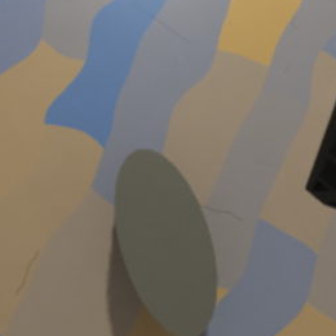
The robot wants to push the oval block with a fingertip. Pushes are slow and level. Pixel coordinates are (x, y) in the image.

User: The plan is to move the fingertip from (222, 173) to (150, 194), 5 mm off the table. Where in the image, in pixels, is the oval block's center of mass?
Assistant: (162, 237)

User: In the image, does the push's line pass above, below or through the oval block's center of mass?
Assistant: Above it

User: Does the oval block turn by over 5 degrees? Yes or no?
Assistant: Yes
